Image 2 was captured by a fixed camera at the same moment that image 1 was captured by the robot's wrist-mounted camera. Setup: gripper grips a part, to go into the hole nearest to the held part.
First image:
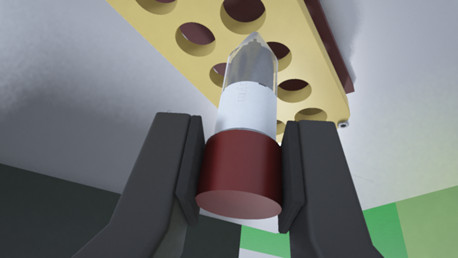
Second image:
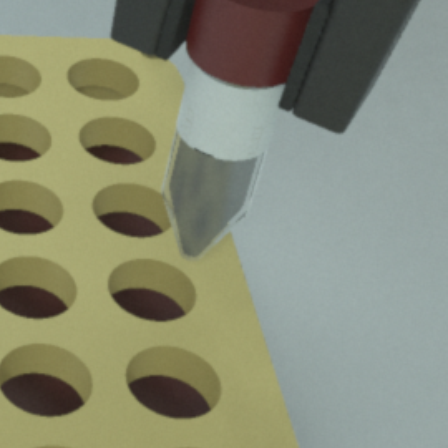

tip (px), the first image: x=255, y=36
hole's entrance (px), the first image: x=242, y=14
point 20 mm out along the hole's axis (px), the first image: x=236, y=53
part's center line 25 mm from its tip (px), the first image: x=249, y=95
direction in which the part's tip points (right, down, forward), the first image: [0.12, -0.82, 0.55]
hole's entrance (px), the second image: x=151, y=289
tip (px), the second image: x=190, y=254
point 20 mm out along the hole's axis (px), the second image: x=172, y=206
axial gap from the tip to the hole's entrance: 11.5 mm
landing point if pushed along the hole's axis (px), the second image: x=178, y=300
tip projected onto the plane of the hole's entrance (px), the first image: x=257, y=15
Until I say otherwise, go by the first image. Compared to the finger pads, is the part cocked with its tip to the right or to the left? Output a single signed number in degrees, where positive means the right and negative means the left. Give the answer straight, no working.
3
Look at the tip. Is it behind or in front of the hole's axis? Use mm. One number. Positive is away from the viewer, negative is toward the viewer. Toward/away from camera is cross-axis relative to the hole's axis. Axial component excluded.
-0.5
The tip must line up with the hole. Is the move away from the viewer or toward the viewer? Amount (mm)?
0.5 mm away
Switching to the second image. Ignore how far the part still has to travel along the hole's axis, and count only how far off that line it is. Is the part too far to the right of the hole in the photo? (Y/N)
Y
